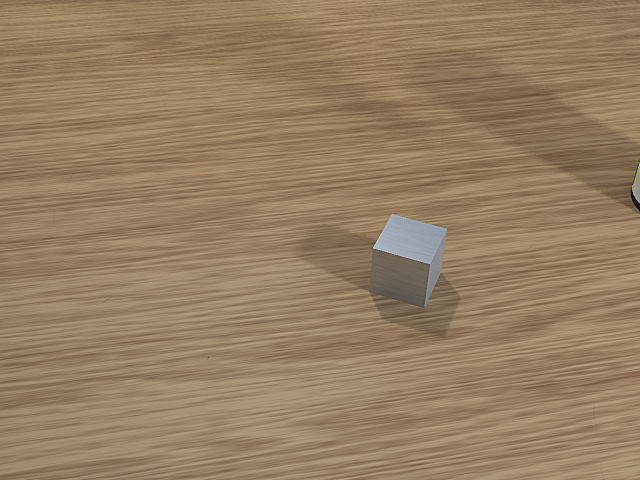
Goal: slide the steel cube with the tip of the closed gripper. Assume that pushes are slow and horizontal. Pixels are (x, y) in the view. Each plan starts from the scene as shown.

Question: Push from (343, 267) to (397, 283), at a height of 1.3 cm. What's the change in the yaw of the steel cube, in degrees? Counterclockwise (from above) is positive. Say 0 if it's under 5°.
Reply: 45

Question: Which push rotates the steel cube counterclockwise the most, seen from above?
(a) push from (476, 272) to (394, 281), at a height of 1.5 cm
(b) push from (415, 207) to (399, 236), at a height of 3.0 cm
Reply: (b)

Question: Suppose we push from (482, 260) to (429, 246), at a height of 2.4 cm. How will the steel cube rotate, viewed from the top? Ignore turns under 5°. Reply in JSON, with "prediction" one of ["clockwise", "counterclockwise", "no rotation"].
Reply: {"prediction": "counterclockwise"}

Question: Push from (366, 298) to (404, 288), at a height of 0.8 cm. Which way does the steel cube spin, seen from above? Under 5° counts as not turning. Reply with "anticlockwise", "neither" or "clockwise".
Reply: anticlockwise
